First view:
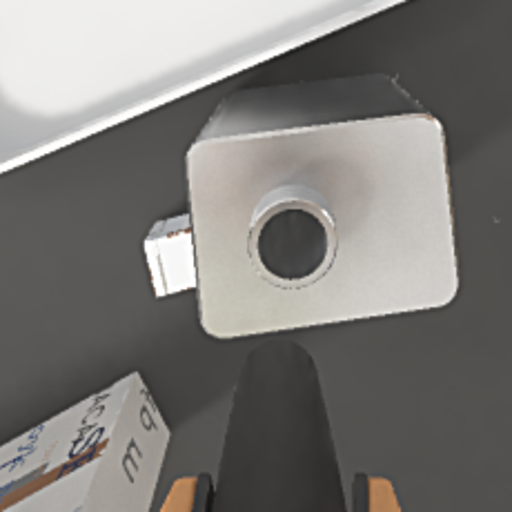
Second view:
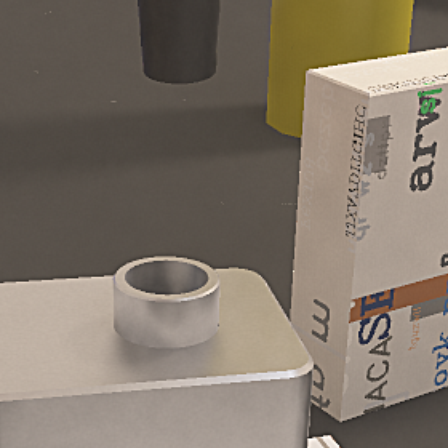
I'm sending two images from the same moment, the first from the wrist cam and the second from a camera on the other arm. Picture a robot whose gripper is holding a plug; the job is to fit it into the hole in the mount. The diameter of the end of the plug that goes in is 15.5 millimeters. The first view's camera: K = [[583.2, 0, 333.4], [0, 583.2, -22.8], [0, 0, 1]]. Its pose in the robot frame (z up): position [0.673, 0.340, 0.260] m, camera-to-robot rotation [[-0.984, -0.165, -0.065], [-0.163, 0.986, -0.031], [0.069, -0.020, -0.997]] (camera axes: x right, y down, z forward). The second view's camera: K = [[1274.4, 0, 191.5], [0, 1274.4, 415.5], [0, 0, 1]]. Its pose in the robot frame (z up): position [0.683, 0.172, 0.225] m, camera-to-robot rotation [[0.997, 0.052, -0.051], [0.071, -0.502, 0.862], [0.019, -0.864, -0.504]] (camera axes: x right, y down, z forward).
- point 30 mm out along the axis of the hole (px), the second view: [168, 125]
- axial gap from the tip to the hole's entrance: 38.5 mm
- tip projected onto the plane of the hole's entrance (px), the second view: [176, 264]
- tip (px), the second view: [179, 70]

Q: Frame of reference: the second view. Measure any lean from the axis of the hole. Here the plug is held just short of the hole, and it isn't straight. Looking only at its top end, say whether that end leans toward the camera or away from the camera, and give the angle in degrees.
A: Toward the camera, 6°

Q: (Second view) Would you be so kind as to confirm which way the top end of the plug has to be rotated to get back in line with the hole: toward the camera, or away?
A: Away
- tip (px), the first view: [277, 382]

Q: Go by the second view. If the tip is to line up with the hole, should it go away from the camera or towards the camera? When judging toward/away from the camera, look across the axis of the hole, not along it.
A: towards

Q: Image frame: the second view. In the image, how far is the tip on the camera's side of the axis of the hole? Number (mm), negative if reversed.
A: -6.0
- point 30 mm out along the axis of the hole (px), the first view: [292, 317]
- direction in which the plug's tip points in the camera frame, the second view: [0.00, 0.81, 0.59]

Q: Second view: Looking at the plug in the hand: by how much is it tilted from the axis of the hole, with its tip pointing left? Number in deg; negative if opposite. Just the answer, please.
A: -1
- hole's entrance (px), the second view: [166, 277]
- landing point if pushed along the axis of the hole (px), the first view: [282, 270]
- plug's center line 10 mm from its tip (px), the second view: [179, 15]
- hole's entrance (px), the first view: [292, 244]

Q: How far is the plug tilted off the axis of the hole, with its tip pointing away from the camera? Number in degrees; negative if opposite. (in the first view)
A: +6

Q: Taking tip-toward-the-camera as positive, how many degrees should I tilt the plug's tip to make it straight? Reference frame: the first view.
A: 6 degrees
